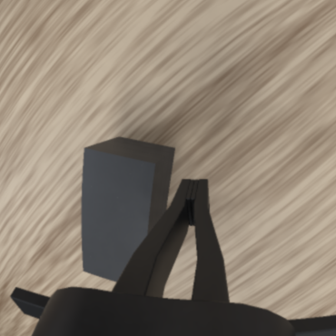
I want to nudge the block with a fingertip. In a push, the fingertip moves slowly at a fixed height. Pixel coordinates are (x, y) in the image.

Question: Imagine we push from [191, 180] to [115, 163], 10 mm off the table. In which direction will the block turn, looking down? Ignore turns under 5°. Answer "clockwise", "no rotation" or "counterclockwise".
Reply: counterclockwise
